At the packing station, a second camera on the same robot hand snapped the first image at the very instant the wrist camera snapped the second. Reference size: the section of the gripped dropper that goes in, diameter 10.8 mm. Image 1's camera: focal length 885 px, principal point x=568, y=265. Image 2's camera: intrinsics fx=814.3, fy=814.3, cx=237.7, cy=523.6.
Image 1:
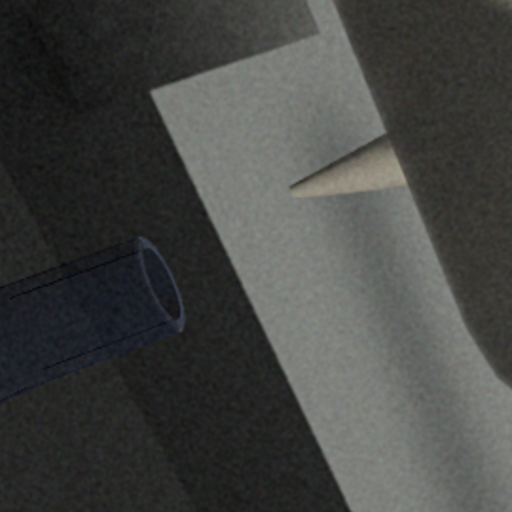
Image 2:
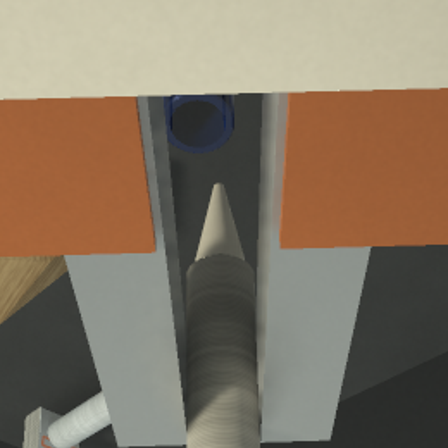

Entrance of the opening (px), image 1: x=162, y=283
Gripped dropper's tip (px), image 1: x=291, y=193
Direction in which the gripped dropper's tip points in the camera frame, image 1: [-0.92, 0.33, -0.21]
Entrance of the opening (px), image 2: x=197, y=124
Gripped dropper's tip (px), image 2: x=218, y=187
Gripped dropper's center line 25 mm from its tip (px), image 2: x=220, y=289
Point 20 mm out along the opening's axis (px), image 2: x=199, y=192
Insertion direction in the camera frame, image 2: [-0.04, -0.92, 0.39]
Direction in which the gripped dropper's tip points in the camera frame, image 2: [-0.02, -0.94, 0.34]
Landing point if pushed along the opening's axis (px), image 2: x=215, y=102
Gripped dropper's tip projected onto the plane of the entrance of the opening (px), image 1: x=141, y=247

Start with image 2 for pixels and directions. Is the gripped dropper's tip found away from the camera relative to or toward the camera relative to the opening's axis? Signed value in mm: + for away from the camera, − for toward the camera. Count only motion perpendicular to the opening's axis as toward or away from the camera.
-5.7

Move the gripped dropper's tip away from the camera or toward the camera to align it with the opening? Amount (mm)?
Away, 5.7 mm

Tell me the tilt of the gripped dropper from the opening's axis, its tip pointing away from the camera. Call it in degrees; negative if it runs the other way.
-4

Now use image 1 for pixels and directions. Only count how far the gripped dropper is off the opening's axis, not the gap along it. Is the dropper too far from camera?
No

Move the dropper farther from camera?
Yes
